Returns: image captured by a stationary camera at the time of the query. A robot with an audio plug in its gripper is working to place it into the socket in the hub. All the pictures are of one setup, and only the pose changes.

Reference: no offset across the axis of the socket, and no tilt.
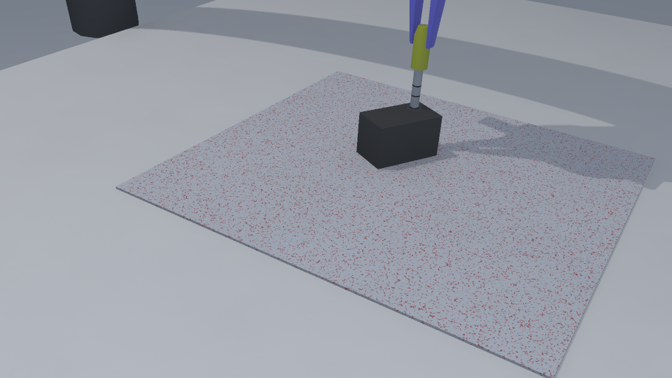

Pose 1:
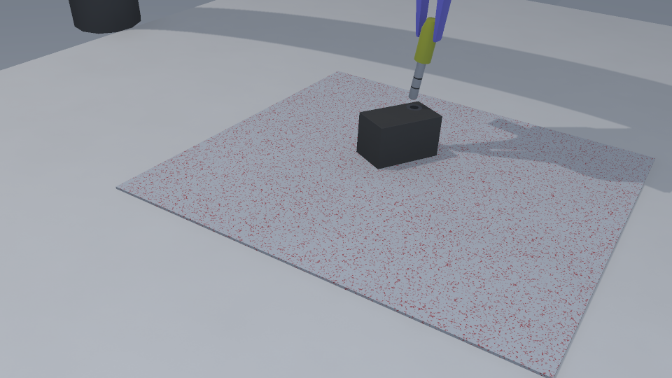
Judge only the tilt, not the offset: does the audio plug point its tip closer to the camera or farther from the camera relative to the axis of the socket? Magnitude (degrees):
Farther, 4°
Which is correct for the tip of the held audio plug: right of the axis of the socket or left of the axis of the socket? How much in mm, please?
Left, 2 mm
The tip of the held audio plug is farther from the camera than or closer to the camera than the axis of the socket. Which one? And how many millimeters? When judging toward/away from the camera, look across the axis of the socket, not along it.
Farther, 1 mm
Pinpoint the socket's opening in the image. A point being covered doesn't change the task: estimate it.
(414, 107)
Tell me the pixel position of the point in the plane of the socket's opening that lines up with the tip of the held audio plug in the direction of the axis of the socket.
(411, 106)

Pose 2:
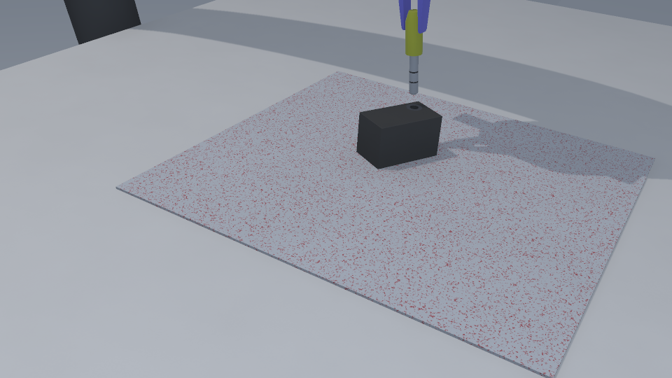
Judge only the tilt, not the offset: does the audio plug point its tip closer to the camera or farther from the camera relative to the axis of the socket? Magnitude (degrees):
Farther, 1°
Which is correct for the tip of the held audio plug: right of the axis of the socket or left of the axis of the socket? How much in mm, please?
Left, 2 mm
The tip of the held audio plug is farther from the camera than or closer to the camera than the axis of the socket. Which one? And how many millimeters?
Farther, 3 mm
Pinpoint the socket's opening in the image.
(414, 107)
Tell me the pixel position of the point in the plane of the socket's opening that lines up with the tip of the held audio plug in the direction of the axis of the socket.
(412, 105)

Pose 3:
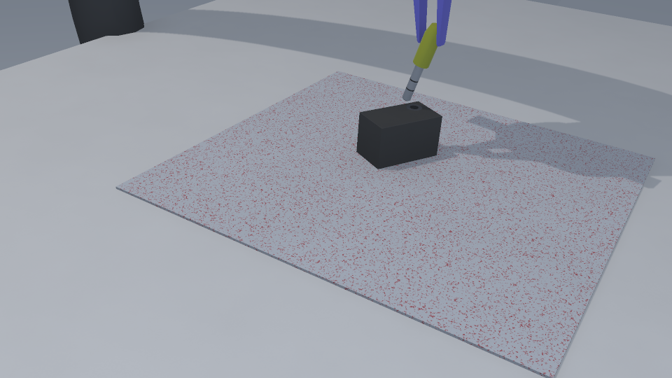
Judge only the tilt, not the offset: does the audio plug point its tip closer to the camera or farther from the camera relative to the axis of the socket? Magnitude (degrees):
Farther, 7°
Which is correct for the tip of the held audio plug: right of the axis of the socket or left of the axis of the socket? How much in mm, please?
Left, 7 mm
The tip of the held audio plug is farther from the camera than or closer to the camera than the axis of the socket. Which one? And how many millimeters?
Farther, 1 mm
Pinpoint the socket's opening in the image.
(414, 107)
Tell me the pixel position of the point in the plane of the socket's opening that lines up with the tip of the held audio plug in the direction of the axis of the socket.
(405, 105)

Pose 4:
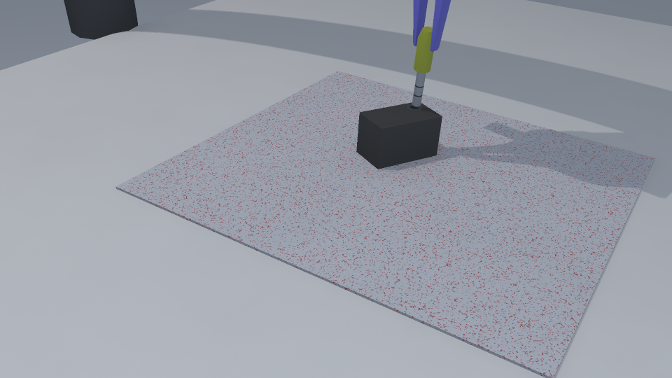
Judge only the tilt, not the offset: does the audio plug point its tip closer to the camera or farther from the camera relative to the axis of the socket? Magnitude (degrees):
Farther, 10°
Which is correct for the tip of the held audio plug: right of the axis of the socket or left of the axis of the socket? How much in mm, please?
Right, 1 mm
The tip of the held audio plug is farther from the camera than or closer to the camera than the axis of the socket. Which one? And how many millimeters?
Closer, 1 mm
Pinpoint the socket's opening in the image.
(414, 107)
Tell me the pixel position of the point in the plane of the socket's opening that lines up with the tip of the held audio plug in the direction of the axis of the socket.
(415, 107)

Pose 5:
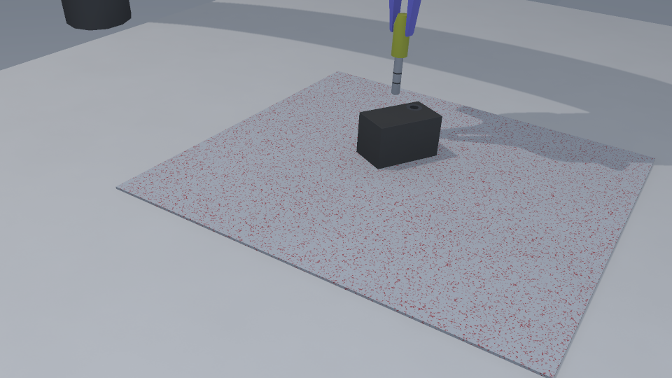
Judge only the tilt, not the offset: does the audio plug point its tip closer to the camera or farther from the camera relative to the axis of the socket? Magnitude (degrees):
Farther, 1°
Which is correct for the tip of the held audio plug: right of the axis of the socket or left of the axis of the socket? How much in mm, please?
Left, 15 mm
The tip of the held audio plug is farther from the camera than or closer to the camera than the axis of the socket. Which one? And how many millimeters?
Farther, 17 mm
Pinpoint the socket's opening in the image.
(414, 107)
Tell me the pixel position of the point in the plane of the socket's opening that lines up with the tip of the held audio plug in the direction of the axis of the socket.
(395, 96)

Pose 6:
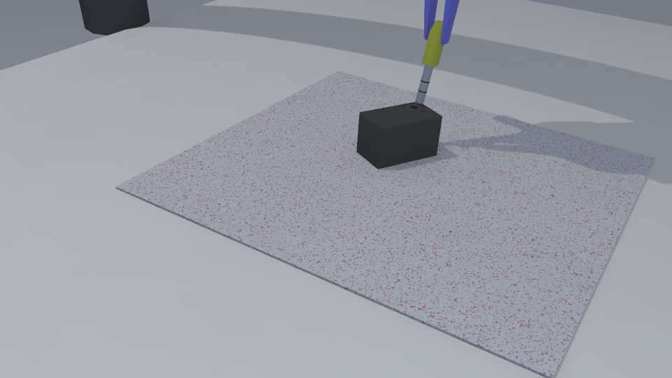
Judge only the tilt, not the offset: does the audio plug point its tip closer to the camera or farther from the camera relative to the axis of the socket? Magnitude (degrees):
Closer, 4°
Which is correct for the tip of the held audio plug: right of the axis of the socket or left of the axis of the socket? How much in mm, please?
Right, 3 mm
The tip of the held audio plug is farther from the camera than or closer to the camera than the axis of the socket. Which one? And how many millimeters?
Farther, 5 mm
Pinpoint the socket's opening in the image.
(414, 107)
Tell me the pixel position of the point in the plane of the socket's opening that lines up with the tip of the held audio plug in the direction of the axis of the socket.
(418, 105)

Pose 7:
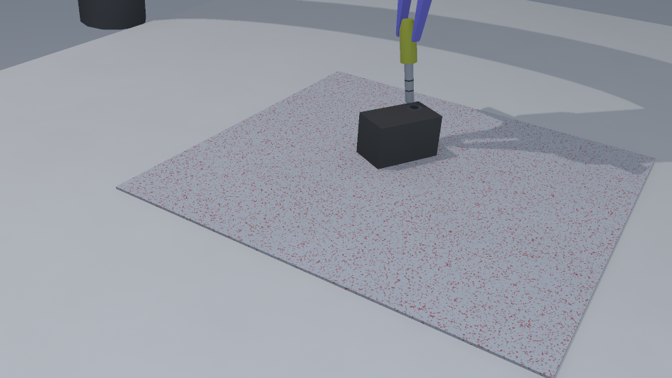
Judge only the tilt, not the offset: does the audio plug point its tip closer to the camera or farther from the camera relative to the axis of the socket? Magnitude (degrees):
Closer, 4°
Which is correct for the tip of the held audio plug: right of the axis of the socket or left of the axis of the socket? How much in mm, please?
Left, 4 mm
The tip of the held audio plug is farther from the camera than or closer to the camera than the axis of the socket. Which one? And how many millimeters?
Farther, 3 mm
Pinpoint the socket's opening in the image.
(414, 107)
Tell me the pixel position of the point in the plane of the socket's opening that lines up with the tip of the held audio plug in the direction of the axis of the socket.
(409, 105)
